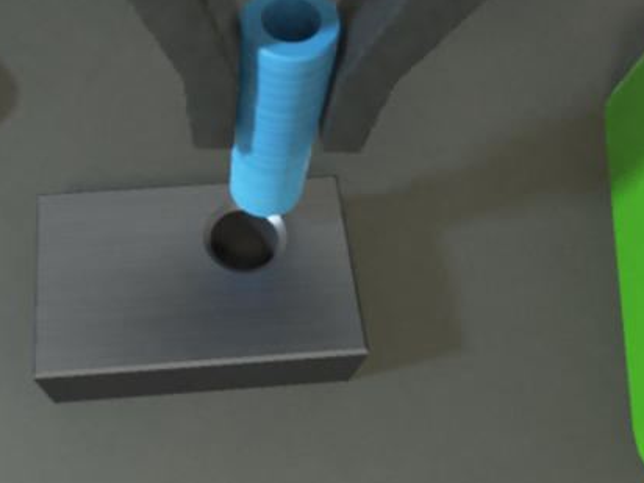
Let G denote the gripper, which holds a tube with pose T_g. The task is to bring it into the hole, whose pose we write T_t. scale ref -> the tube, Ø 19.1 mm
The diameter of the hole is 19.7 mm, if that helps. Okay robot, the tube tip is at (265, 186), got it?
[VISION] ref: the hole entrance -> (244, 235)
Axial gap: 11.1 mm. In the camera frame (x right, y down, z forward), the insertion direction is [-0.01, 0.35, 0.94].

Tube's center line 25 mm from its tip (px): (275, 122)
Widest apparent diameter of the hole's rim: 70 px
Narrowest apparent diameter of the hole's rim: 61 px
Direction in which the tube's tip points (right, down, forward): [-0.01, 0.35, 0.94]
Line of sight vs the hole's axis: 30 degrees
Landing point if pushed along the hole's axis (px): (262, 209)
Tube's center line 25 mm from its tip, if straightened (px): (275, 122)
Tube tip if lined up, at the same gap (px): (247, 214)

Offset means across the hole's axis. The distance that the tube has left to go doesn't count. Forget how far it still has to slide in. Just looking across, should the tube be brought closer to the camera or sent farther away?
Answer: closer

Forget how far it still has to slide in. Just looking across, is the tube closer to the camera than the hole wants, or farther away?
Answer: farther away
